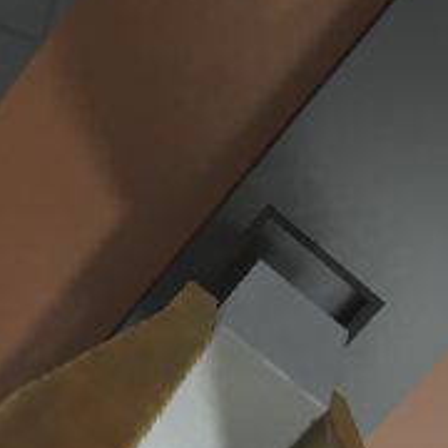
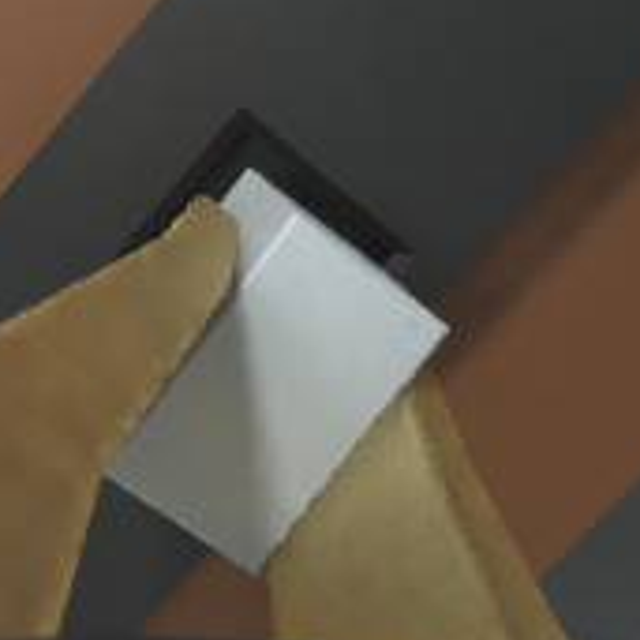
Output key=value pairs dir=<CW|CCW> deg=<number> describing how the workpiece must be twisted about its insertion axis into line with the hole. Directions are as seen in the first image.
dir=CW deg=2

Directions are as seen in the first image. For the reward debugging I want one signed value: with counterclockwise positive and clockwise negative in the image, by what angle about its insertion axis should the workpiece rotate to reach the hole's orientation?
-2°

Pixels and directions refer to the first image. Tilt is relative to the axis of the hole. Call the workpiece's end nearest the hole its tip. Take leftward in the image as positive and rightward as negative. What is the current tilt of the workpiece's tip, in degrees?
-10°

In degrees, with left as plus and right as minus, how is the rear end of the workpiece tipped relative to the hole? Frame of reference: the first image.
+10°

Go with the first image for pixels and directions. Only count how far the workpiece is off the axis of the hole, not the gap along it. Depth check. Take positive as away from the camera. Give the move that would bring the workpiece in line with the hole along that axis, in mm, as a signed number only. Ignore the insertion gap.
-1

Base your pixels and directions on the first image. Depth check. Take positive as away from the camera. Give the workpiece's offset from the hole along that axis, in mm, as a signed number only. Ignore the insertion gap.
+1

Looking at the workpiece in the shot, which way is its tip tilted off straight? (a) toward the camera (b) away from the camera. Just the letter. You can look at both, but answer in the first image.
a

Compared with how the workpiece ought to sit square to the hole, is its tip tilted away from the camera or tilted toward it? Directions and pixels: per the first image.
Toward it

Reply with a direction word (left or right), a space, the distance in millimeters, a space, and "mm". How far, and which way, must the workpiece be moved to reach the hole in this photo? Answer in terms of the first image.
right 1 mm

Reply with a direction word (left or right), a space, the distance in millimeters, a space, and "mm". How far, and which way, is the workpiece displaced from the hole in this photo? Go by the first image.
left 1 mm

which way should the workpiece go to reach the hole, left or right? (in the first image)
right
